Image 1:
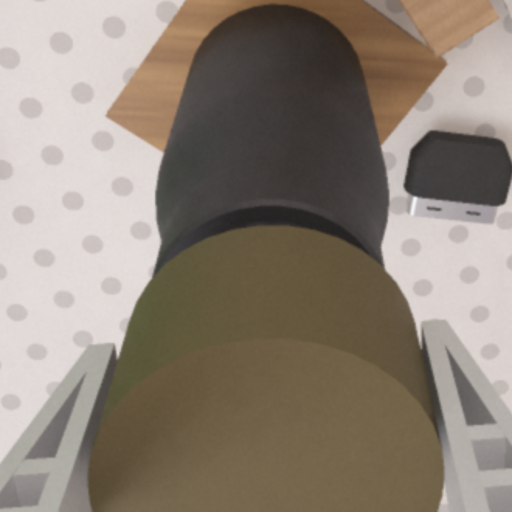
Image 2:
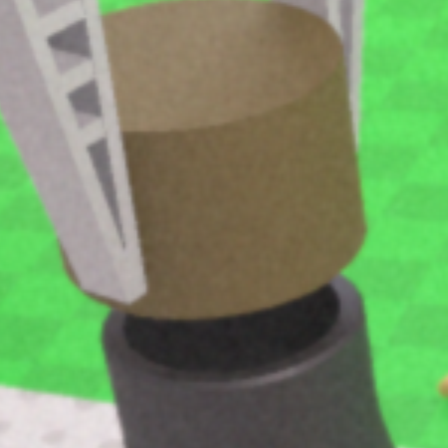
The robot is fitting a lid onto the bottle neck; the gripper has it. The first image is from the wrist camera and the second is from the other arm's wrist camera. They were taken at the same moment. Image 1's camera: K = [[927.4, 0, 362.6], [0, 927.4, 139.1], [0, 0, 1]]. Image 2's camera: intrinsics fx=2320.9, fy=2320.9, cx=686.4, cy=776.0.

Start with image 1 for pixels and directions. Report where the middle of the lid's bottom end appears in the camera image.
(273, 352)
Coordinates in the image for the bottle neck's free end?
(270, 309)
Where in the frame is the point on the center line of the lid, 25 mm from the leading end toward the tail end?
(269, 476)
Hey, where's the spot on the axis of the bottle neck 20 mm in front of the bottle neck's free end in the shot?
(267, 389)
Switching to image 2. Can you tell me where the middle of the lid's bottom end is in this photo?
(216, 243)
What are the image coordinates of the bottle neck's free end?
(232, 314)
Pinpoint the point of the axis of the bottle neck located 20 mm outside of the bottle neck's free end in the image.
(208, 187)
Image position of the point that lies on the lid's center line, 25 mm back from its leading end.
(185, 73)
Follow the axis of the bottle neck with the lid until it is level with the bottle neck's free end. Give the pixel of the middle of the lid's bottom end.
(229, 317)
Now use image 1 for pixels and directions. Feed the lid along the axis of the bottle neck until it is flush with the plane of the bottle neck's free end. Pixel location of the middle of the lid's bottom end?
(274, 308)
